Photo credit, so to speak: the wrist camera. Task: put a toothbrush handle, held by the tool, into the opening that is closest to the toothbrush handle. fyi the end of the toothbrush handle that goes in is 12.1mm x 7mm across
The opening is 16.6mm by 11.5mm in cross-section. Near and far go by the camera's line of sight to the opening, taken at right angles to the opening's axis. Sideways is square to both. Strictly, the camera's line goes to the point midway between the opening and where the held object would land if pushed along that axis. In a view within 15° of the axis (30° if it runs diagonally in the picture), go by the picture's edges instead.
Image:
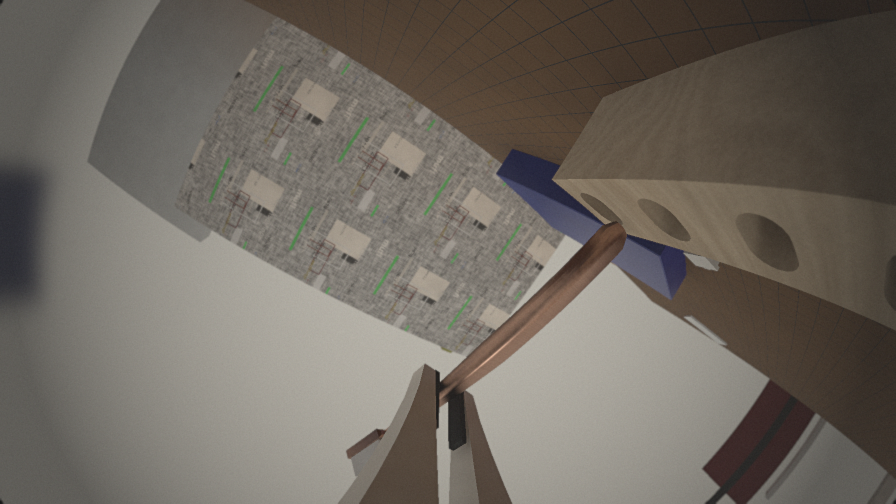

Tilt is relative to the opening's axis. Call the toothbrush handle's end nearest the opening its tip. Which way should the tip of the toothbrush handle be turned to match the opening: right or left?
Left
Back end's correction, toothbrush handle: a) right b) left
a
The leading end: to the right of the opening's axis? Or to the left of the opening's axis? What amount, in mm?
8.2 mm right
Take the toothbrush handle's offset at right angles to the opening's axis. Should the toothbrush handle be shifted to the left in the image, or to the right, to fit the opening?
It should be shifted to the left.
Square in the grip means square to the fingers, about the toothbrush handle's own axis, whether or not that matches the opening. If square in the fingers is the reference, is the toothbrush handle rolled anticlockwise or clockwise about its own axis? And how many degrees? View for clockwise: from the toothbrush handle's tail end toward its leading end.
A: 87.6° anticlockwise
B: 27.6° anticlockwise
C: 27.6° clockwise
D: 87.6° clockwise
C
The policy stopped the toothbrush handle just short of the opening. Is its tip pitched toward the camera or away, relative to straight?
Its tip is pitched toward the camera.
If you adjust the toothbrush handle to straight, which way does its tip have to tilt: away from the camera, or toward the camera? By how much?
Away from the camera, 2.0 degrees
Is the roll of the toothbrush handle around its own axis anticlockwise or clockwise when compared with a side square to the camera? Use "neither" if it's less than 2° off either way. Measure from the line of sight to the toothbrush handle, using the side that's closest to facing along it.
Anticlockwise
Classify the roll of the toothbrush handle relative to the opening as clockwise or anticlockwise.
Clockwise
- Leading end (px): [621, 228]
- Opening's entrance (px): [601, 209]
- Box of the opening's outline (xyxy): [580, 193, 622, 225]
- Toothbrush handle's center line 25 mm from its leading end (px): [564, 287]
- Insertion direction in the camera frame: [0.55, -0.82, -0.12]
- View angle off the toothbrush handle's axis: 77.9°
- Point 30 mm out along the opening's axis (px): [547, 291]
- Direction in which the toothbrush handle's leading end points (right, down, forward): [0.67, -0.71, -0.22]
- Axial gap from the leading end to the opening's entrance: 1.5 mm
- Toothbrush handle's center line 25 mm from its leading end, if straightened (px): [576, 297]
